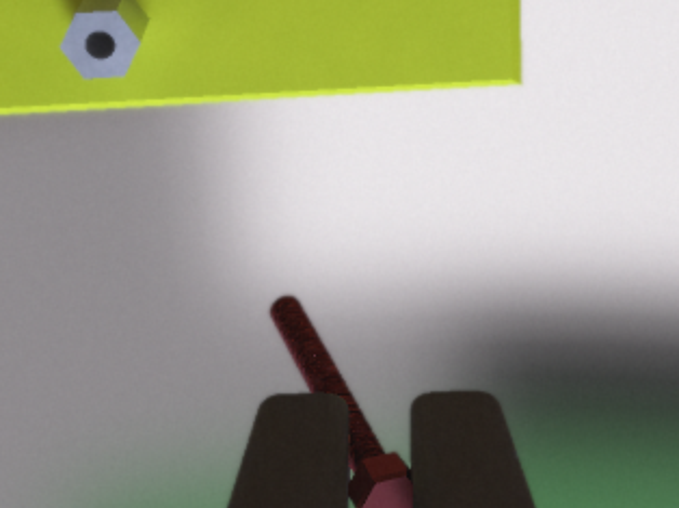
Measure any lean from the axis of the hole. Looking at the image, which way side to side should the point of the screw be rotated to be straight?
Right

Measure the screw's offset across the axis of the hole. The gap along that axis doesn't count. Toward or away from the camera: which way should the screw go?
Toward the camera

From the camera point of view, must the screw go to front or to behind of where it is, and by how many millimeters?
To front, 4 mm

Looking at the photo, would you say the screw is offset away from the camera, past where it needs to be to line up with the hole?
Yes

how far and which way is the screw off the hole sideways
24 mm right
